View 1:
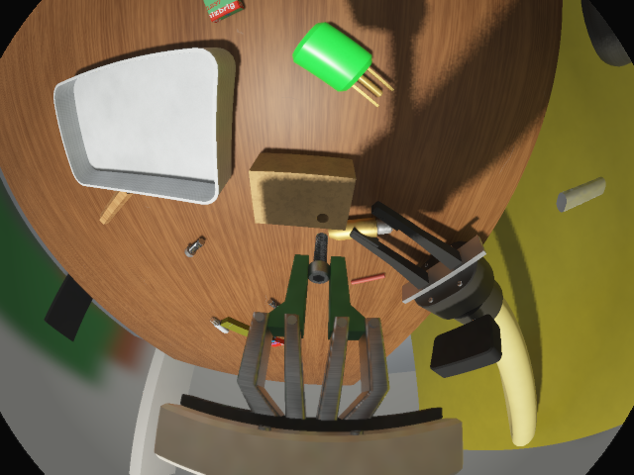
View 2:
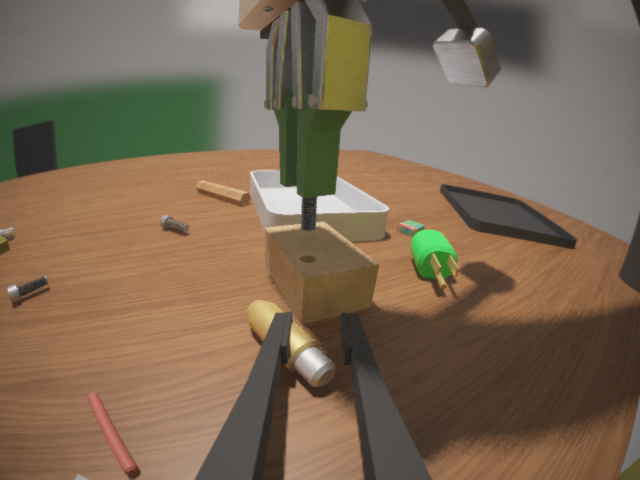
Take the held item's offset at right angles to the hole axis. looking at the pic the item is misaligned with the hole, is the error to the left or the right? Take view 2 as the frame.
to the left
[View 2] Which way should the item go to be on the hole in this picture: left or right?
right
